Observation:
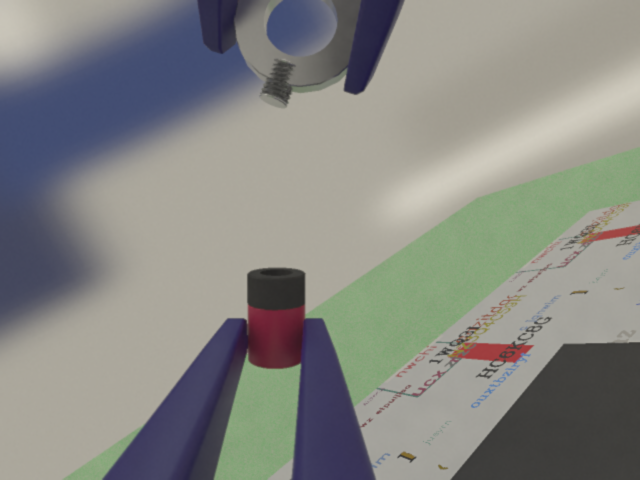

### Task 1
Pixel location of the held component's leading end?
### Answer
[273, 102]
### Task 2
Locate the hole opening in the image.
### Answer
[276, 272]
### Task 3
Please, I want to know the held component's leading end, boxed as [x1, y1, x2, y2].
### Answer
[259, 95, 286, 108]
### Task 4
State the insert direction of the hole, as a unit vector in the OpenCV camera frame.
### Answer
[-0.01, 0.99, 0.13]
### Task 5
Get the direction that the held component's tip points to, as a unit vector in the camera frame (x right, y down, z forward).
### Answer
[-0.34, 0.94, -0.04]
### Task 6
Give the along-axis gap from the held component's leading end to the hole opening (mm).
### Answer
44.7
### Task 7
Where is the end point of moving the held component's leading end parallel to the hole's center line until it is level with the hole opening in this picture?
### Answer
[273, 271]
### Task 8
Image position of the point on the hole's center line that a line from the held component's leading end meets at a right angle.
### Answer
[276, 101]
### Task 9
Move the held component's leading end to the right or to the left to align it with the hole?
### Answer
Right
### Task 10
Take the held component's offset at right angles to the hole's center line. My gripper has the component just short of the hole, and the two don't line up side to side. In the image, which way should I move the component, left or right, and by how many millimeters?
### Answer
Right, 0.8 mm
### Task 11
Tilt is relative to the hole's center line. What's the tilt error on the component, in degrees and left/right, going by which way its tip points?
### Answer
20° left
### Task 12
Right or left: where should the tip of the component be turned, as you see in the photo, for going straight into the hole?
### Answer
right
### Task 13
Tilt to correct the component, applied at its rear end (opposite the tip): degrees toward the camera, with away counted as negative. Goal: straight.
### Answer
8°
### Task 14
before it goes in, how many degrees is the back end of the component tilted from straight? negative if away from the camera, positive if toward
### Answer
-8°
